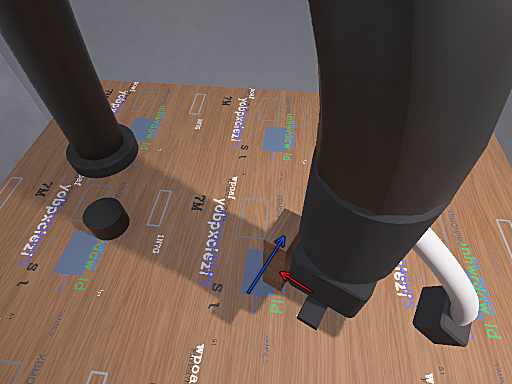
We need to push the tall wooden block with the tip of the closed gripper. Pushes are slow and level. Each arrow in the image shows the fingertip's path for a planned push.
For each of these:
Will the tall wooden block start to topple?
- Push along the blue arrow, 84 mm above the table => Yes.
